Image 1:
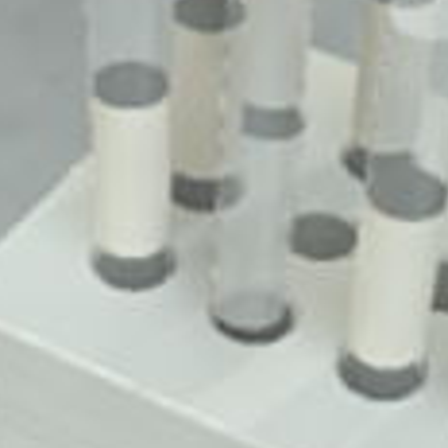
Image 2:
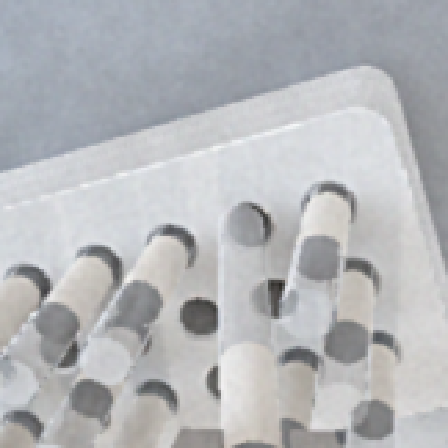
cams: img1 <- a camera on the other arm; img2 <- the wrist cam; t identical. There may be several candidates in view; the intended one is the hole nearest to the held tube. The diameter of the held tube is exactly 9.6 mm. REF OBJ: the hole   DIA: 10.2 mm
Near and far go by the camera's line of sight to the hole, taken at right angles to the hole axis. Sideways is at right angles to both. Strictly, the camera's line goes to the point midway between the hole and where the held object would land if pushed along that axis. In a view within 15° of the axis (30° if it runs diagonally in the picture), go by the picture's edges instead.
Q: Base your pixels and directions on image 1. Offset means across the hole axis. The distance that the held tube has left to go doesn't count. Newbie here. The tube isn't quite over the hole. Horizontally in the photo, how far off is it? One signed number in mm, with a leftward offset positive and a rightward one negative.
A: +0.8 mm
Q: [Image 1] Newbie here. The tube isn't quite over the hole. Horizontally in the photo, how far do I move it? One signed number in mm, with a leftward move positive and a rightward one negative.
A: -0.8 mm
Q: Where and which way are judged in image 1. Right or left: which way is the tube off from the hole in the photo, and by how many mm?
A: Left, 0.8 mm
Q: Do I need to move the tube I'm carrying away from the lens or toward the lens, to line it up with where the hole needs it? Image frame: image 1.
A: I need to move it away from the lens.
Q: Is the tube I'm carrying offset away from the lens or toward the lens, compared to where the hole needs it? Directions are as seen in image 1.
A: It's offset toward the lens.
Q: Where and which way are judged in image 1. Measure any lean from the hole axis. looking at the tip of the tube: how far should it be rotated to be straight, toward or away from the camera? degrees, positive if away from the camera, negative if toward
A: +15°
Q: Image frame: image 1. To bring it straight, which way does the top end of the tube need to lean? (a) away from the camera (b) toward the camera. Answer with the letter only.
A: b
